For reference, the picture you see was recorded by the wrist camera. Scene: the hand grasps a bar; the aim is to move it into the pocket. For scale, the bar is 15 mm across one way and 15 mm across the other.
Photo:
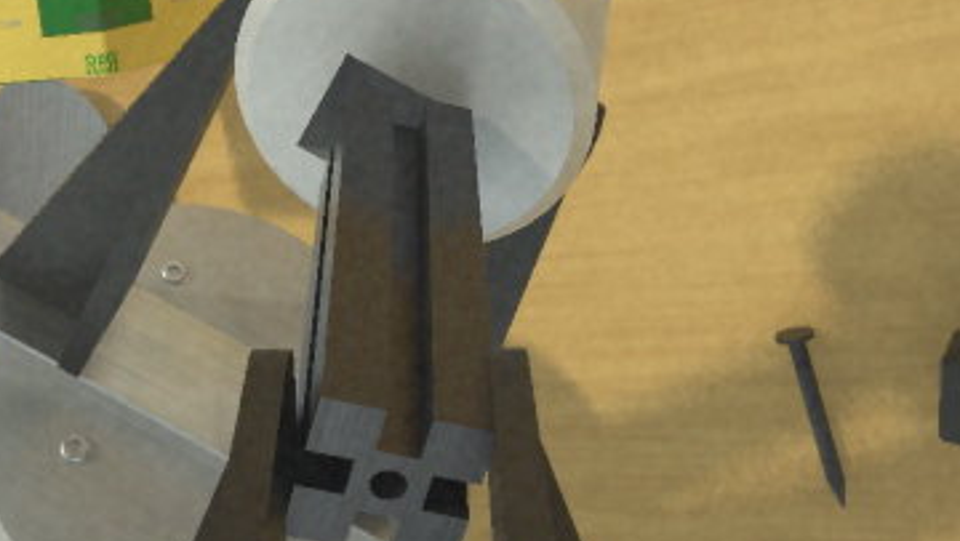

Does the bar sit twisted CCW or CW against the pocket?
It sits twisted 11.9° CCW.
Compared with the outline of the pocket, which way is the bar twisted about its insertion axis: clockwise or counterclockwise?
It's twisted counterclockwise.
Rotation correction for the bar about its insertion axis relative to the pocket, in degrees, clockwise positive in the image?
+11.9
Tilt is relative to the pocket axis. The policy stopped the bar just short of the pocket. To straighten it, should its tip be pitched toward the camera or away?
Its tip should be pitched toward the camera.
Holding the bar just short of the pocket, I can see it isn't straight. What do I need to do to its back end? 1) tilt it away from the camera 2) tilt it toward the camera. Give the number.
1
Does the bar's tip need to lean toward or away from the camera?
It needs to lean toward the camera.
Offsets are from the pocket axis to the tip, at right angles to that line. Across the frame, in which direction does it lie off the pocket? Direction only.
right
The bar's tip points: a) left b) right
a
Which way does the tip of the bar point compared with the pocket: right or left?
Left
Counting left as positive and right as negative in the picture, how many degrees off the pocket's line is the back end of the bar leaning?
-10.5°
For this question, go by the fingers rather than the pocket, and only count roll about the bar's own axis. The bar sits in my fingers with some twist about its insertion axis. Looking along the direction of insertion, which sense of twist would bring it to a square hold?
Counterclockwise
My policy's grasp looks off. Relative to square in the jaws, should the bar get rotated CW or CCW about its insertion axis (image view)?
CCW
